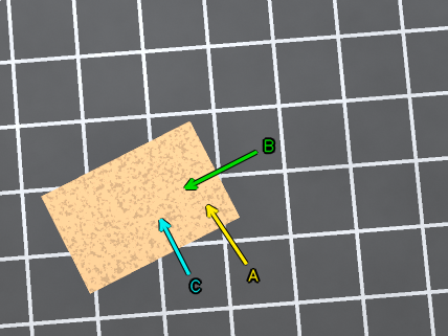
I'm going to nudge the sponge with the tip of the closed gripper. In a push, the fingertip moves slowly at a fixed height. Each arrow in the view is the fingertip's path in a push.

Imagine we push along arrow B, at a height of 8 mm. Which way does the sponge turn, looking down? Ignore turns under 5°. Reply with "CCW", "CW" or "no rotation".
no rotation
